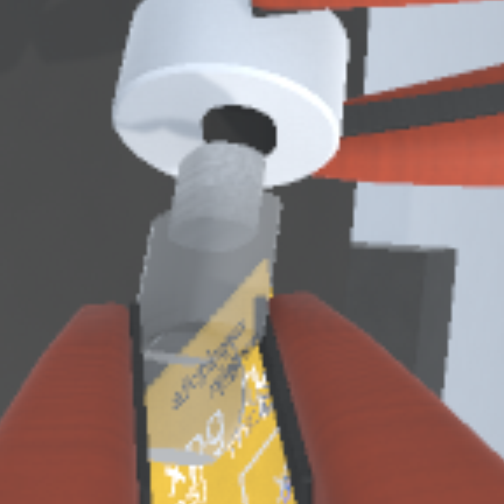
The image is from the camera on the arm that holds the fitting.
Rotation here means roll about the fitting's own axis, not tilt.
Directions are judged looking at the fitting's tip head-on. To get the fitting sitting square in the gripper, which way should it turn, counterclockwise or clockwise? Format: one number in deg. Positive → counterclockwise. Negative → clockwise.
-23
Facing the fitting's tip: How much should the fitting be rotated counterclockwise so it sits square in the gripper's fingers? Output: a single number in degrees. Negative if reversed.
-23
